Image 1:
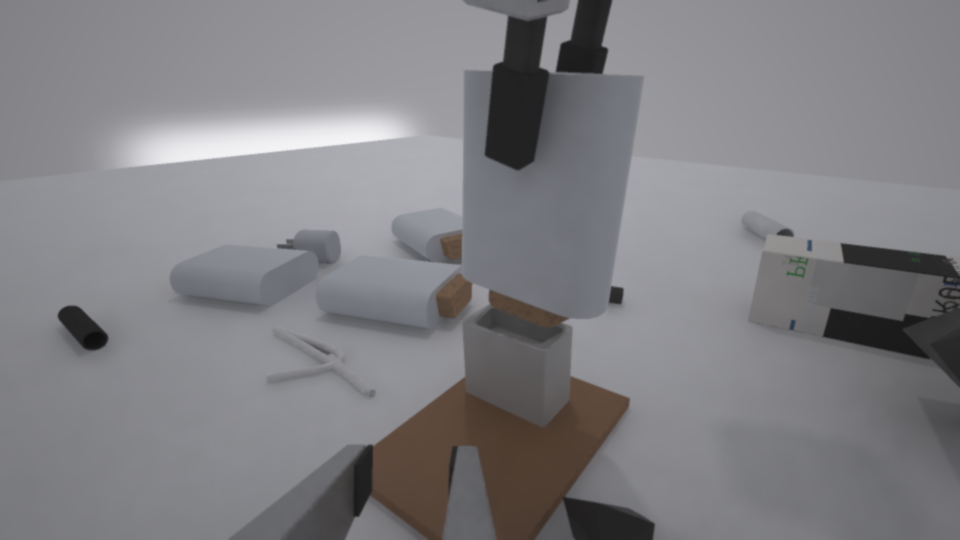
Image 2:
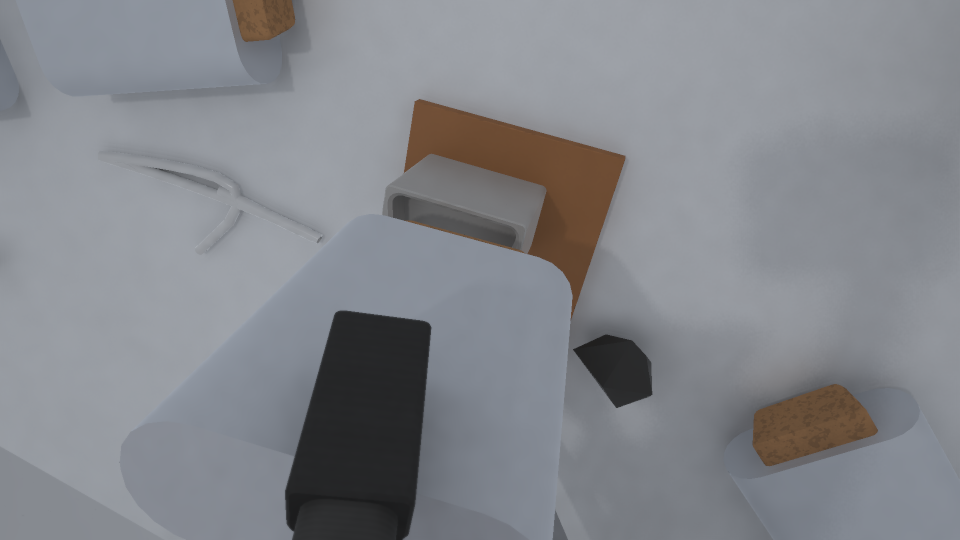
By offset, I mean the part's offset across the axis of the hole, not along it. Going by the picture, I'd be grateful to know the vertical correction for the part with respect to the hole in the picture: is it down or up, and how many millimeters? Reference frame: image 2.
Up, 1.6 mm
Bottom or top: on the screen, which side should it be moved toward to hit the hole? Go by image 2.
top
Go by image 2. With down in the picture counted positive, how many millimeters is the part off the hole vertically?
1.6 mm
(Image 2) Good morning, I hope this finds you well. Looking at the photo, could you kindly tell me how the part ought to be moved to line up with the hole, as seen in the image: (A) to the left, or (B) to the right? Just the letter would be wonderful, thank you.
A
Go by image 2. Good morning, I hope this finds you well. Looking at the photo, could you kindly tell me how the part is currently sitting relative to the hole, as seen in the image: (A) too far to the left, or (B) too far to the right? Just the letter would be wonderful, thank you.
B
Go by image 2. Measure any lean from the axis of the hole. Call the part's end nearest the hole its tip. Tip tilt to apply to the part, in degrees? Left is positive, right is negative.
-4°
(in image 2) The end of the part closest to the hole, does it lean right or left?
It leans left.
